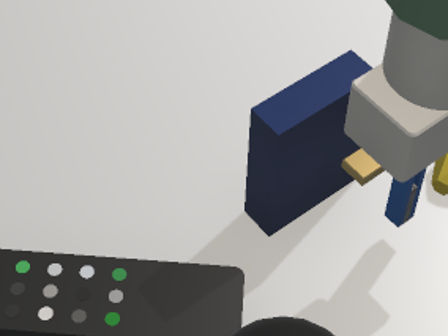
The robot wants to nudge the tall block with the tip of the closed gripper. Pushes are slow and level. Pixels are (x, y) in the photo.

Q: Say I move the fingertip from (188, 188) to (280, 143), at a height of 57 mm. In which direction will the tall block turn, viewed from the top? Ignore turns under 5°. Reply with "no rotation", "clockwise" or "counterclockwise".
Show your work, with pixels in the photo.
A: In the photo, it goes mostly right.
The center of mass is at (309, 145). Projected to the push's height, it's at (311, 127).
The push's line passes through the center of mass.
Pushing right, through the center of mass, slides it with almost no turn.
Answer: no rotation
